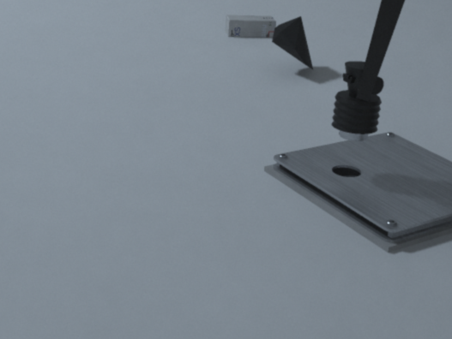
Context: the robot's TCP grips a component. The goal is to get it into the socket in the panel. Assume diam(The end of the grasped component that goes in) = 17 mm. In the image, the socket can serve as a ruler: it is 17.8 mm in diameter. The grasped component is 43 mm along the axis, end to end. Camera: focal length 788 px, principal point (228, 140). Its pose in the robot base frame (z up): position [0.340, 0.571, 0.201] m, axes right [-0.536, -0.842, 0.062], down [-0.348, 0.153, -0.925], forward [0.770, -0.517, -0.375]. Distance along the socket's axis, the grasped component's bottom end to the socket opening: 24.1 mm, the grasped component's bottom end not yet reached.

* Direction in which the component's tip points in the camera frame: [-0.07, 0.94, 0.33]

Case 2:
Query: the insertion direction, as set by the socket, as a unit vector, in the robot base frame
[0.00, 0.00, -1.00]
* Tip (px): (353, 136)
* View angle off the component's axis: 72.0 degrees
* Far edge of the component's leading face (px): (353, 132)
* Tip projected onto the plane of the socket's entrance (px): (348, 173)
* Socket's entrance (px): (346, 171)

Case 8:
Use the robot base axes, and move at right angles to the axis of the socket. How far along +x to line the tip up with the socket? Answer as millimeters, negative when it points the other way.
+3.6

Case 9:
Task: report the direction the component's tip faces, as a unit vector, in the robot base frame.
[-0.04, 0.04, -1.00]

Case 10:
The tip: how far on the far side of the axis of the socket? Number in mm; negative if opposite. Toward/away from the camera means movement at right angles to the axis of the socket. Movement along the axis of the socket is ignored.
-3.8

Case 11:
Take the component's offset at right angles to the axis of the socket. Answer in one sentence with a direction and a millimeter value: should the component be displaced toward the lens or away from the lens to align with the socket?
It should be displaced 3.8 mm away from the lens.

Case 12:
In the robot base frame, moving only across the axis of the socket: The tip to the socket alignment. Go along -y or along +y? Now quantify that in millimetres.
-y, 1.8 mm
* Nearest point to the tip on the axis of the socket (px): (351, 133)
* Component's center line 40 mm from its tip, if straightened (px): (361, 71)
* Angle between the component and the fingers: 10.3 degrees
